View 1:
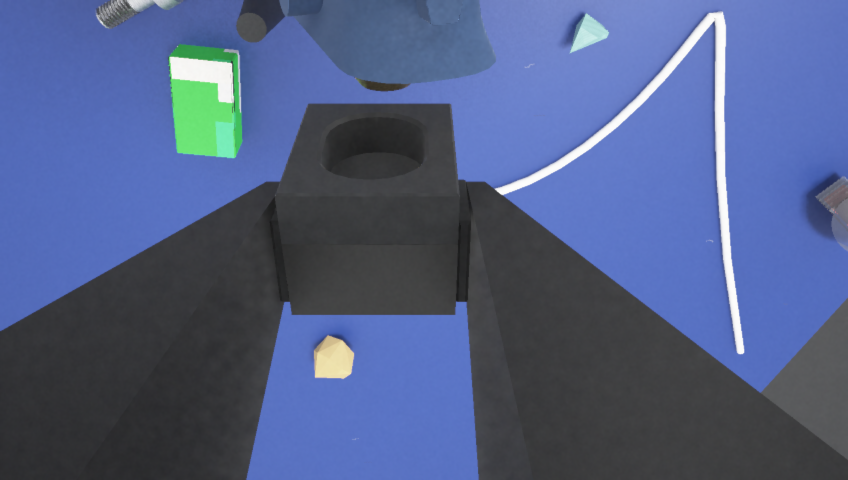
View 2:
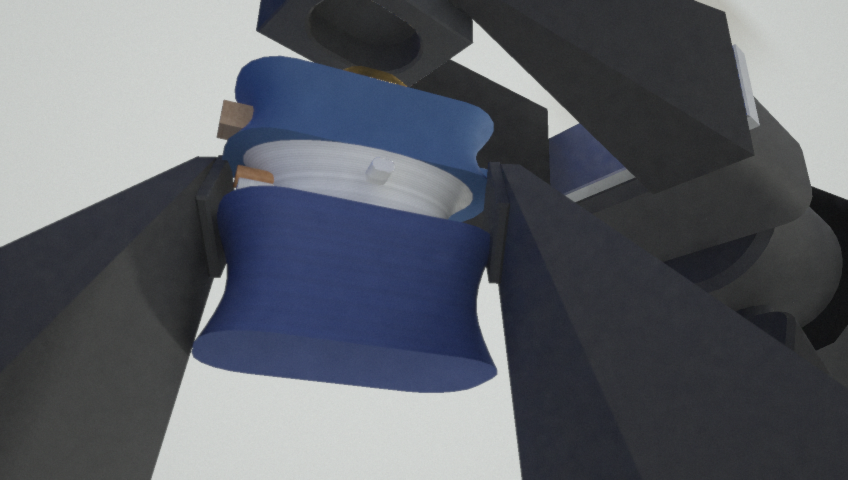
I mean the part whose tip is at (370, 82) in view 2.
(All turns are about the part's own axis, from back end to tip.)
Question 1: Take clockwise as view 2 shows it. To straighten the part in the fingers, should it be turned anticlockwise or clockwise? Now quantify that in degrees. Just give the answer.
Anticlockwise, 18.8°
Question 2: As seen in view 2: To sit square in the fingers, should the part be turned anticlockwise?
Yes
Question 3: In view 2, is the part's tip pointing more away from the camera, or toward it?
Away
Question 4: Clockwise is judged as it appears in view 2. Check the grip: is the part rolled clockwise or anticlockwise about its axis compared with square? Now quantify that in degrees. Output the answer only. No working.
Clockwise, 18.8°
